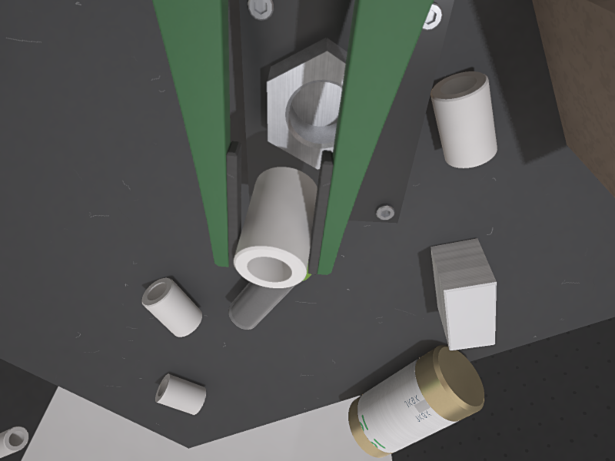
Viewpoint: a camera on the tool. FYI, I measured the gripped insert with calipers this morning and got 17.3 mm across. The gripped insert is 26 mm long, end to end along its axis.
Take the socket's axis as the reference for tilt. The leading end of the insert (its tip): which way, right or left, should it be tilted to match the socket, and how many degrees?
Left, 6°
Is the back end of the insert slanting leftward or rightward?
It slants leftward.
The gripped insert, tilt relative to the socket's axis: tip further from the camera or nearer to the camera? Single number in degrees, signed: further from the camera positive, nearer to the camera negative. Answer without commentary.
-11
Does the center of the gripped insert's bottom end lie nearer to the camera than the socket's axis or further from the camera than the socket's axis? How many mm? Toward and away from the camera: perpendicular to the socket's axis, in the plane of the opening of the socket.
17 mm further
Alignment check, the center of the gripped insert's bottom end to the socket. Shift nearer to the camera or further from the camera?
Nearer
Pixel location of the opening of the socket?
[322, 116]
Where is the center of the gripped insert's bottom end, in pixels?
[286, 190]
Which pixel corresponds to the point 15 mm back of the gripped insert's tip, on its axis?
[277, 233]
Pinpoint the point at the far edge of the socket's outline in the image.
[319, 145]
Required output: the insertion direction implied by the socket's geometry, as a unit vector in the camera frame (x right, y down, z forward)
[0.02, -0.66, 0.75]
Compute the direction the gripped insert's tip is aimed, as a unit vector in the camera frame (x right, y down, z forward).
[0.12, -0.78, 0.62]
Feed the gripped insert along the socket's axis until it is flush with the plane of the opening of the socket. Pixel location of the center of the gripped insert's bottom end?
[288, 169]
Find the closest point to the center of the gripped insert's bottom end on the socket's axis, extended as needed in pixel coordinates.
[322, 135]
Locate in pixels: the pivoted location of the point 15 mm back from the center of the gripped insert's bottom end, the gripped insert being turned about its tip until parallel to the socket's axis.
[283, 226]
